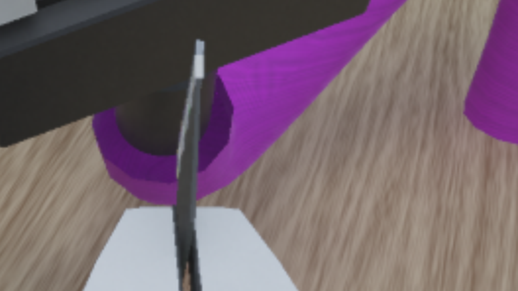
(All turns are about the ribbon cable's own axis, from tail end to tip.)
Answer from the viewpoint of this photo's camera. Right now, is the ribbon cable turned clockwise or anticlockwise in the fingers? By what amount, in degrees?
5 degrees clockwise
